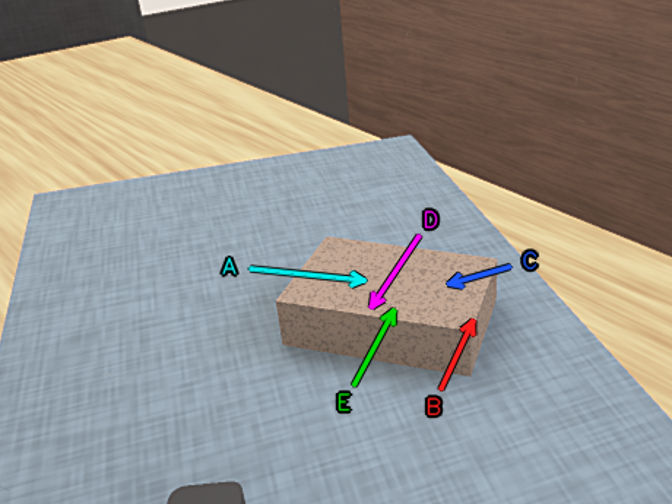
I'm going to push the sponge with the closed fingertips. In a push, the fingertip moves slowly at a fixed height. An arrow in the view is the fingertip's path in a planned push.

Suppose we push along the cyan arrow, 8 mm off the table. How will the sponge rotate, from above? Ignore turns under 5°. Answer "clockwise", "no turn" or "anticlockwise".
clockwise
